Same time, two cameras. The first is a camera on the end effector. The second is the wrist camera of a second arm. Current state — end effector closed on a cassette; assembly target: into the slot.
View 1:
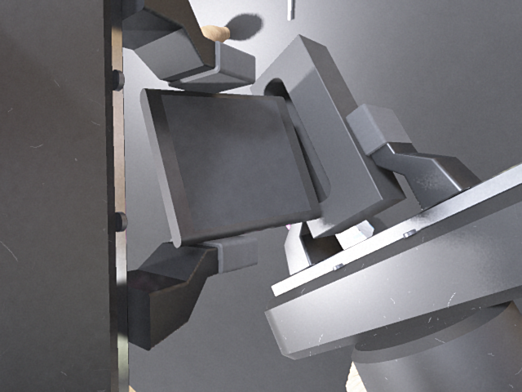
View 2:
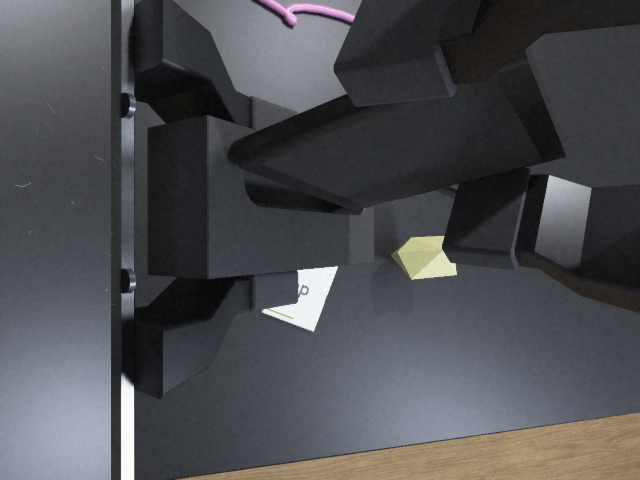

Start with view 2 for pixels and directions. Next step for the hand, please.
Tilt the cassette's tail end 10° toward the bottom of the picture, pivoting on its leading end. Twist it 8° anticlockwise, as seen from its tail end. Shift the cassette 2.3 mm toward the bottom of the picture and 8.5 mm away from the viewer. Then guide it straight in.
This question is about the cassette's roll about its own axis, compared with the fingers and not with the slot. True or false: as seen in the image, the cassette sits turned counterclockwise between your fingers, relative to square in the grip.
True
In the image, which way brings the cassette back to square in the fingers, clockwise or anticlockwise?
clockwise
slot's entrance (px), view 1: (294, 137)
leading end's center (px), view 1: (297, 156)
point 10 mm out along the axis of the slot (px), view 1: (278, 135)
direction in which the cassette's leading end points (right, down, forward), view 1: [0.81, -0.11, 0.58]
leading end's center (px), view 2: (306, 181)
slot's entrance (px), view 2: (317, 188)
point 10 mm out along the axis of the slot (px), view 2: (347, 186)
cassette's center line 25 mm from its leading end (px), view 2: (390, 154)
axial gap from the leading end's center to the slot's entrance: 2.1 mm
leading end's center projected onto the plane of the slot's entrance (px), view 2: (299, 181)
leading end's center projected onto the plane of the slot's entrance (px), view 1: (300, 156)
